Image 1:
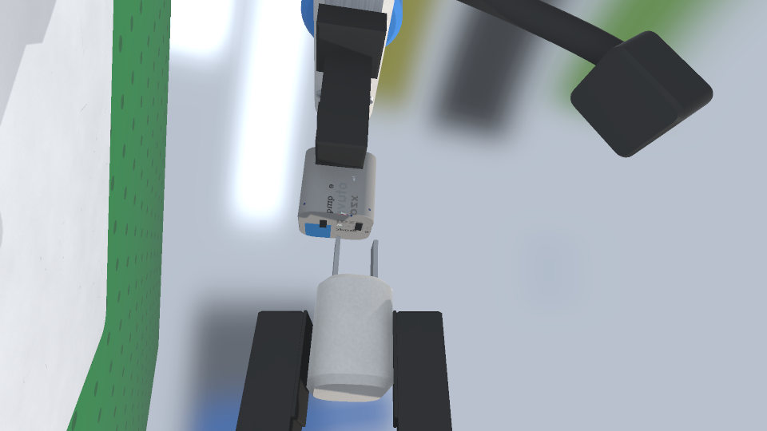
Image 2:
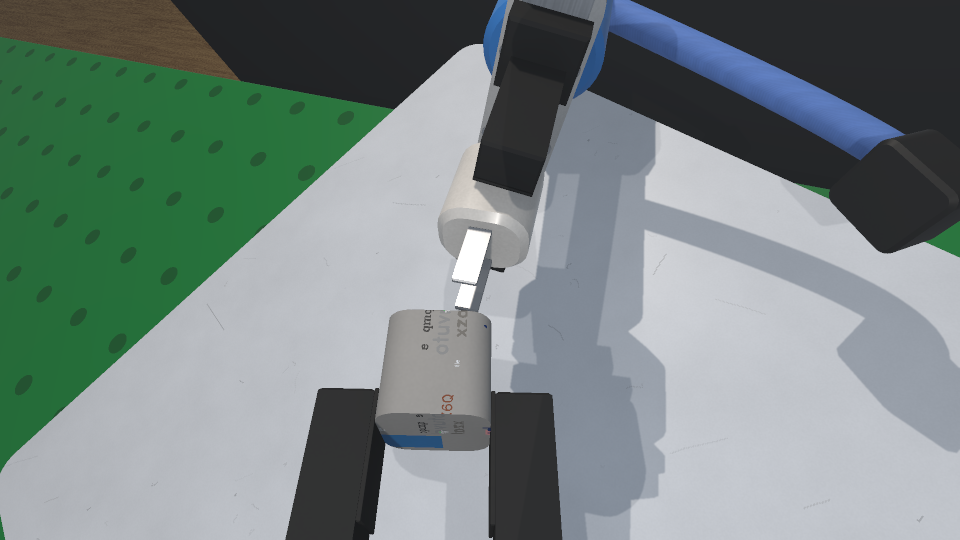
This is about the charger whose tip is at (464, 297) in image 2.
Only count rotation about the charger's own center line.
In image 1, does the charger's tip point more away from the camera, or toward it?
Away

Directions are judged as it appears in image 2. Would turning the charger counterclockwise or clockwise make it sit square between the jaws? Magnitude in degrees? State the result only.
Clockwise, 11°

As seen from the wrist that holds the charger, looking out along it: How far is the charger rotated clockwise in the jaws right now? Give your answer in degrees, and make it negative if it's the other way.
11
